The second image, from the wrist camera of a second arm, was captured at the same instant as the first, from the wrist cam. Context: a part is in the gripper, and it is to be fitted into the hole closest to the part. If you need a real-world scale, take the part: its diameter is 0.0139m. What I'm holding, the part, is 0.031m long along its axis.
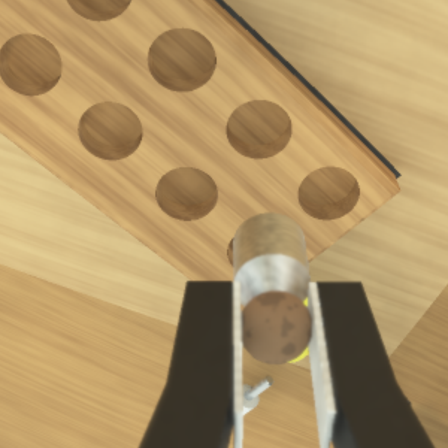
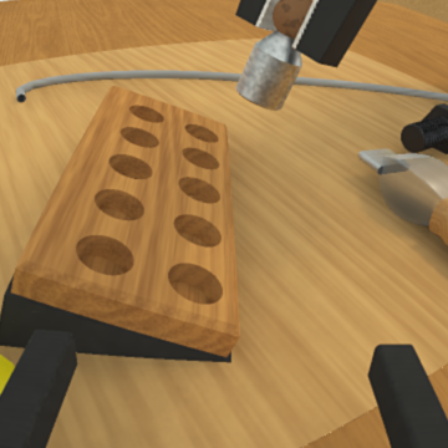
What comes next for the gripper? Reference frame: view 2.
It's lined up and straight, so guide it straight in.
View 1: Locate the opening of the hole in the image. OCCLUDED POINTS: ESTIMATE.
(259, 129)
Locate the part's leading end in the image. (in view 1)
(268, 241)
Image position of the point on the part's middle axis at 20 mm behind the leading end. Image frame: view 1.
(274, 307)
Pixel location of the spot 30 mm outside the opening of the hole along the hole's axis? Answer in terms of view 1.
(264, 192)
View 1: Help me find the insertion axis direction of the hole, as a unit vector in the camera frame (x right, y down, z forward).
[-0.01, -0.57, 0.82]
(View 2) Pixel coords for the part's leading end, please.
(258, 98)
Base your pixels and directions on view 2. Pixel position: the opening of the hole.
(197, 230)
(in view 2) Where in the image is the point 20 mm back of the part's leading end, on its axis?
(288, 34)
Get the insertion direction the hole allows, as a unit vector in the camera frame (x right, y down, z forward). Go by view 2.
[-0.35, 0.75, 0.56]
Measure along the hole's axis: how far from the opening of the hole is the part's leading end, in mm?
47 mm
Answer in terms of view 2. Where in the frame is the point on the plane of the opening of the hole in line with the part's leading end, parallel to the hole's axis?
(196, 230)
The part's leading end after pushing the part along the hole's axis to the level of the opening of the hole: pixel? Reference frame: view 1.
(259, 132)
